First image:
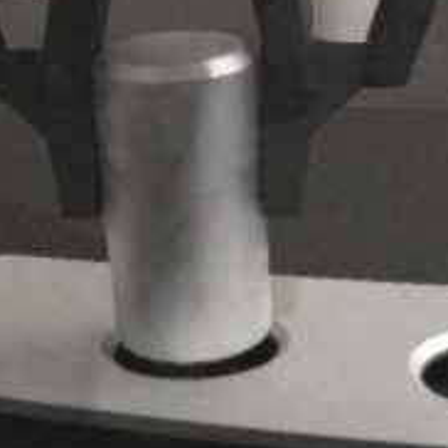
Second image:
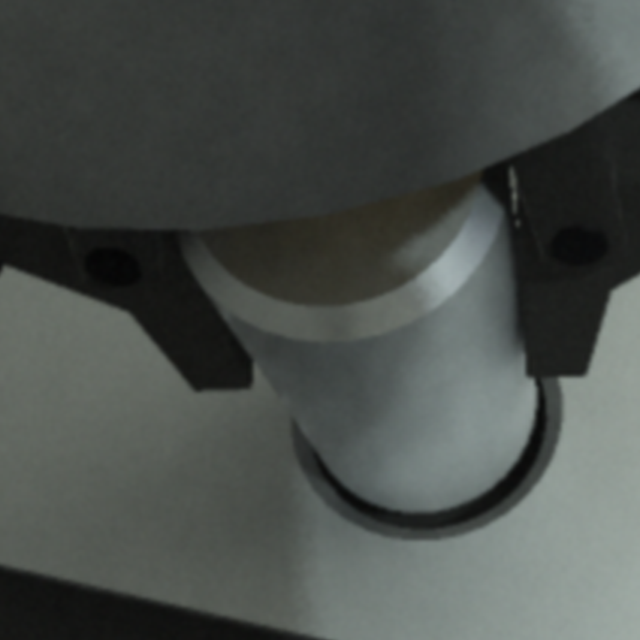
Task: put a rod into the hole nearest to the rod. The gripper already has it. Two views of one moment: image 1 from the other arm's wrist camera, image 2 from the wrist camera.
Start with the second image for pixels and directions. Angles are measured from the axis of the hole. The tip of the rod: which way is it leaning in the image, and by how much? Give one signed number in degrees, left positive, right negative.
-2°

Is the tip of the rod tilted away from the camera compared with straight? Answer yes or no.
yes
